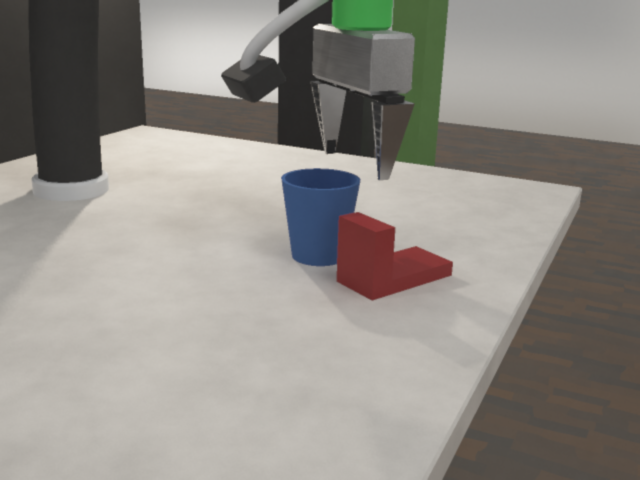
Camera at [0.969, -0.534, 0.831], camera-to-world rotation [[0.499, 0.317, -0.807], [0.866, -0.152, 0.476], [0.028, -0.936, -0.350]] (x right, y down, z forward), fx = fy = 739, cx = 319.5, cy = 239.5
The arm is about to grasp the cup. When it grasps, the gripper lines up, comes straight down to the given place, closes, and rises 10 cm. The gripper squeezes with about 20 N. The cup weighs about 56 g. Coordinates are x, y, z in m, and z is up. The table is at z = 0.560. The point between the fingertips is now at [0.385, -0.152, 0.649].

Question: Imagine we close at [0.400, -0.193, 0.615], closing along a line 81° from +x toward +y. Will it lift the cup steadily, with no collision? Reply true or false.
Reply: true
